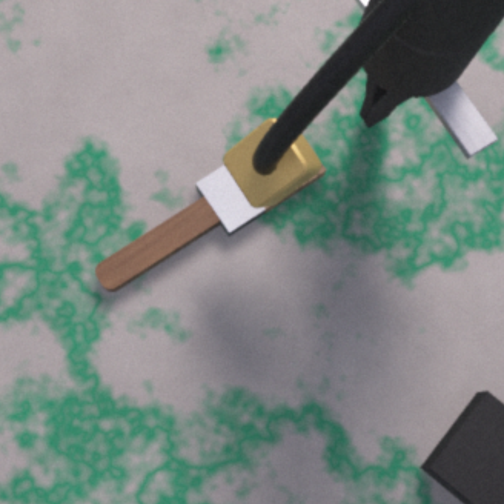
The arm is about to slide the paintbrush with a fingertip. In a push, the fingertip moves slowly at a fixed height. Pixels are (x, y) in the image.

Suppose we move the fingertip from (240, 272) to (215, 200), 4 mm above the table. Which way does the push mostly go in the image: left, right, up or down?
up

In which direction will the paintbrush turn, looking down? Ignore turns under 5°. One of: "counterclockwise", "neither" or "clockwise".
neither
